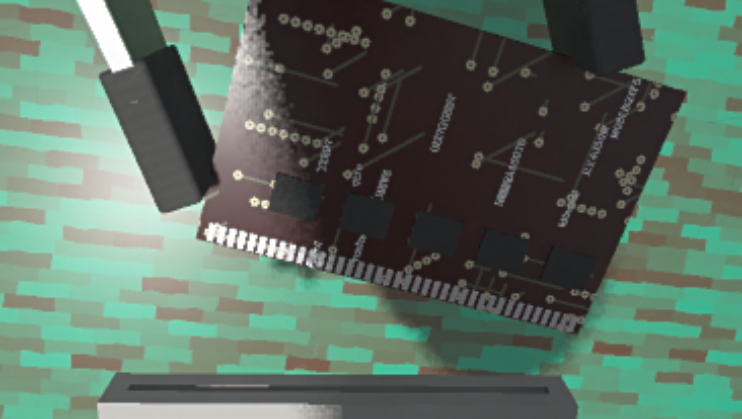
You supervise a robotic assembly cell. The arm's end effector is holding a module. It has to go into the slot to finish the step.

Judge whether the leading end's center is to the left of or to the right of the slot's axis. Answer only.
right
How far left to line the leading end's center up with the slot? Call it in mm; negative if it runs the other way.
10
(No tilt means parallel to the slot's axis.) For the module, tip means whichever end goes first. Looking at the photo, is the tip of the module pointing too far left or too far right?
It's pointing too far left.
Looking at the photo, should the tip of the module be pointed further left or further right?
It should be pointed further right.
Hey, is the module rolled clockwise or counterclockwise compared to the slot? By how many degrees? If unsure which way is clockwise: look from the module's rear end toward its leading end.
1 degree counterclockwise
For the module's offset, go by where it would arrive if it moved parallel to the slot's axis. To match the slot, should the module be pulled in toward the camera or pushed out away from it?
Pulled in
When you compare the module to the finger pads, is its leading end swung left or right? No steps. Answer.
left
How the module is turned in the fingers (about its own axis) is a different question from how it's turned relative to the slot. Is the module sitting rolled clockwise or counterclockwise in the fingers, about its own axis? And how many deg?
0 degrees
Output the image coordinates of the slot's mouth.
(339, 388)
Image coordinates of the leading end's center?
(392, 287)
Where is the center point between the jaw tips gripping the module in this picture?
(389, 125)
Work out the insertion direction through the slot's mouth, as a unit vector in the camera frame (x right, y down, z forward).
[-0.01, 0.95, 0.31]
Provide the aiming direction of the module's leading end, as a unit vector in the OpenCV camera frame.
[-0.28, 0.91, 0.32]
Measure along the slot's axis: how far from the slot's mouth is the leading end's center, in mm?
16 mm
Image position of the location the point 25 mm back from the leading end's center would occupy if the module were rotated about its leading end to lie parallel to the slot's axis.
(396, 167)
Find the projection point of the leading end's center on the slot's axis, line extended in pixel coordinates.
(339, 312)
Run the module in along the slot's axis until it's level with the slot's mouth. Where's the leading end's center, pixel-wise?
(389, 358)
